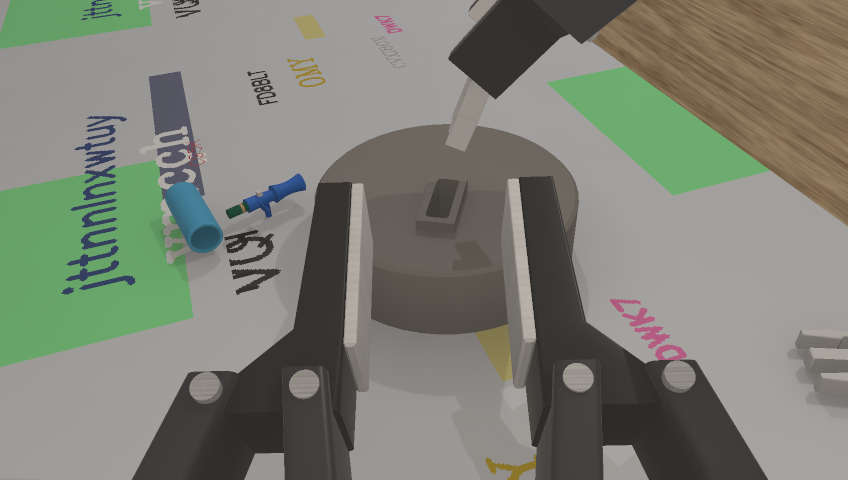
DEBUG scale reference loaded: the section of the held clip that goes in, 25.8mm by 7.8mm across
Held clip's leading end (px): [458, 133]
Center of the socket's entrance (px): [442, 197]
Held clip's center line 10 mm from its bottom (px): [467, 111]
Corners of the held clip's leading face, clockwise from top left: [451, 116], [470, 123], [465, 151], [445, 144]
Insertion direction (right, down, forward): [0.03, 0.78, 0.62]
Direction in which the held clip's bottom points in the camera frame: [-0.32, 0.74, 0.59]
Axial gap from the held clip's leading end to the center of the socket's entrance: 30.5 mm
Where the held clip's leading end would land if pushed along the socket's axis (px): [458, 199]
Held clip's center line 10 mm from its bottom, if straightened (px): [458, 109]
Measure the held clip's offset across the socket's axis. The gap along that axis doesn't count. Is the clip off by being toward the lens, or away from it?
Toward the lens, 1.3 mm.
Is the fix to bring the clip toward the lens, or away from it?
Away from the lens, 1.3 mm.
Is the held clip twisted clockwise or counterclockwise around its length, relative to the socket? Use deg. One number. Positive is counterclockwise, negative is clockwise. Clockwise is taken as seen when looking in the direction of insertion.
3
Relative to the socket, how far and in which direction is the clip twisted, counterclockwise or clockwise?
It's twisted 3° counterclockwise.
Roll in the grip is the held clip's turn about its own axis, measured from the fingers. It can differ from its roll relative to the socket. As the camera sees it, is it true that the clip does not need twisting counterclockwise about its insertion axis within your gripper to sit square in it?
Yes
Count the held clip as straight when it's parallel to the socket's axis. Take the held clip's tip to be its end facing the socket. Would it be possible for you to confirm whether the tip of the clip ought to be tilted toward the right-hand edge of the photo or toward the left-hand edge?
It ought to be tilted toward the right-hand edge.
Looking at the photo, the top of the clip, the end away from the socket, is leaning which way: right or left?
right
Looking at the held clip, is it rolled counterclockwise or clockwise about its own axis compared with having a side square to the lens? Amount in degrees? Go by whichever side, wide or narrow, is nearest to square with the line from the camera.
Counterclockwise, 5 degrees
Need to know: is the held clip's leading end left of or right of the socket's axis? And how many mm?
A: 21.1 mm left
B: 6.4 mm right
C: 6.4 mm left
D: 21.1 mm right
B
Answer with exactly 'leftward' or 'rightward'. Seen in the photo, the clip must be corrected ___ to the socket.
leftward
